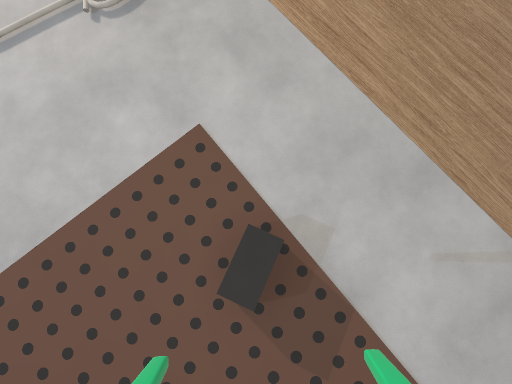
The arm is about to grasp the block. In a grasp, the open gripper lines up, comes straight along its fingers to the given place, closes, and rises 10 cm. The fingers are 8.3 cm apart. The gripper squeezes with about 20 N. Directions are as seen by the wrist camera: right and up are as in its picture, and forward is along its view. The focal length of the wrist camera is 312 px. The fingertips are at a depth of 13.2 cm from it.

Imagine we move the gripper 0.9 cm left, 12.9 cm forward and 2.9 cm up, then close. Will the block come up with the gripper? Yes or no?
Yes

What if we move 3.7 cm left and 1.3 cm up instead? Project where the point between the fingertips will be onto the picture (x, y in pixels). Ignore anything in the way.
(179, 326)

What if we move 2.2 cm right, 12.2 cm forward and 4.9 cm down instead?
(288, 339)

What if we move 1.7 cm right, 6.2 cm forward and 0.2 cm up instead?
(289, 301)

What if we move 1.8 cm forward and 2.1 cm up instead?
(264, 295)

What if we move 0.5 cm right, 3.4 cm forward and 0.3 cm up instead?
(272, 318)
